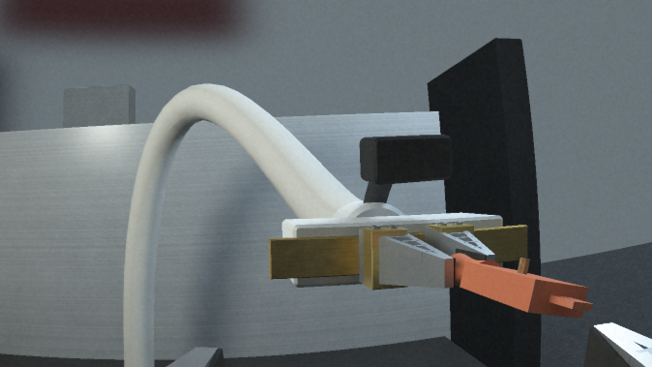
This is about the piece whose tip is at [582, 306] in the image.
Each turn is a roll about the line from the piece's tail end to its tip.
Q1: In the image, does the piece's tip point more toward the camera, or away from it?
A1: Toward
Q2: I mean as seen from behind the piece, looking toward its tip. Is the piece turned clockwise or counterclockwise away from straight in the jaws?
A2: Counterclockwise
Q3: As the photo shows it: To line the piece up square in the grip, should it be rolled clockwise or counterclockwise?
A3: Counterclockwise
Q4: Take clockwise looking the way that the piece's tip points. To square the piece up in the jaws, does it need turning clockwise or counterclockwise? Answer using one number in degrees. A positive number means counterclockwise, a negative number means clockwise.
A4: -14
